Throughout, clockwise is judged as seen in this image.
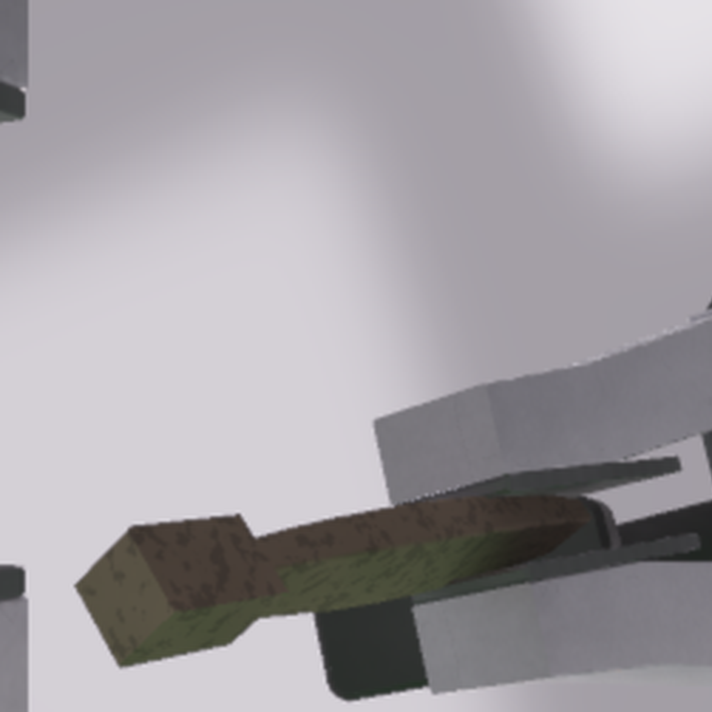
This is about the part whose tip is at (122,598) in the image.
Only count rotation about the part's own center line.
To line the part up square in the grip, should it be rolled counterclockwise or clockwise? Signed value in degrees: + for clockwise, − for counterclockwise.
+24

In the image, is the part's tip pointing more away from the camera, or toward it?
Toward

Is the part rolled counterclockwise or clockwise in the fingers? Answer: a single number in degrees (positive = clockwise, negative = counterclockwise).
-24
